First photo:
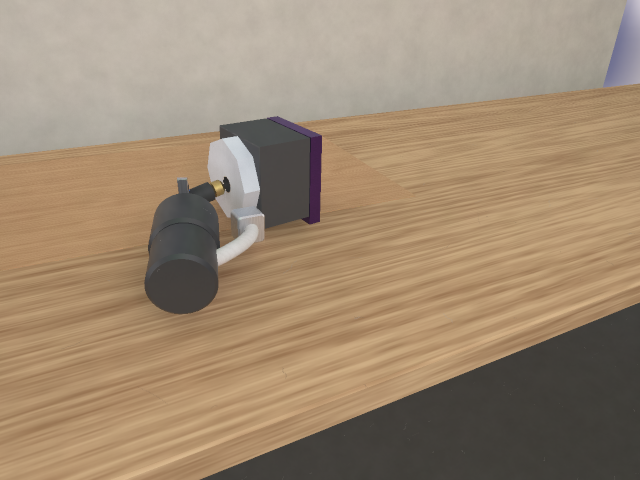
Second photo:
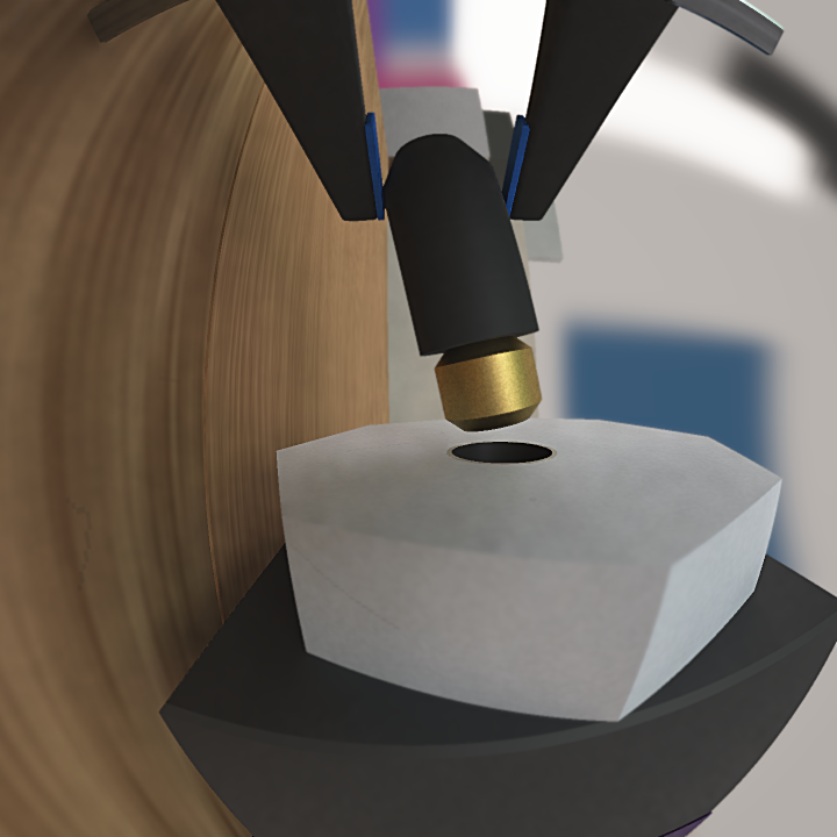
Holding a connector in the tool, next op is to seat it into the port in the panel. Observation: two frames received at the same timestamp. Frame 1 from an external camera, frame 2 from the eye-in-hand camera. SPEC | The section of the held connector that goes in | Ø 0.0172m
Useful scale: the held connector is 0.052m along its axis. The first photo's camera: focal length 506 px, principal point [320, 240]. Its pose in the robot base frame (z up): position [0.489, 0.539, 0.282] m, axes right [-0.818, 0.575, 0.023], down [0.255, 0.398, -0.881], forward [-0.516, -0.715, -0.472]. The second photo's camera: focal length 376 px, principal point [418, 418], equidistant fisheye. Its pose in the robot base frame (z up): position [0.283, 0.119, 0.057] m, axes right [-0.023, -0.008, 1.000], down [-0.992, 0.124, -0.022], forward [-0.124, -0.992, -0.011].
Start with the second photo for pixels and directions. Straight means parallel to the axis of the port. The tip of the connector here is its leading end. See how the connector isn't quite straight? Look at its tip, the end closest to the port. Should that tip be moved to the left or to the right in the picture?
Left
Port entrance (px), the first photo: [226, 184]
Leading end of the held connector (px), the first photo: [222, 186]
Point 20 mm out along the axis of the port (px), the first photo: [209, 188]
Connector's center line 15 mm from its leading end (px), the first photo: [210, 191]
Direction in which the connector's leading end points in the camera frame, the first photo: [0.81, -0.42, 0.41]
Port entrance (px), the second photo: [502, 451]
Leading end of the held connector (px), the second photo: [496, 422]
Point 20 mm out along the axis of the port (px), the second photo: [501, 335]
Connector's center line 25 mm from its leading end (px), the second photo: [465, 281]
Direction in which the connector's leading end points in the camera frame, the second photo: [0.22, 0.97, 0.11]
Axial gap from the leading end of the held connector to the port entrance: 5.0 mm
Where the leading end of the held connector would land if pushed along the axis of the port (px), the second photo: [496, 450]
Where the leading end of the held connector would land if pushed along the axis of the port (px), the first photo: [226, 185]

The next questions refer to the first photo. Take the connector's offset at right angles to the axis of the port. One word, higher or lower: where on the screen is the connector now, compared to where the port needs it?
lower

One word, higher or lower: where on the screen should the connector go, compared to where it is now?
higher
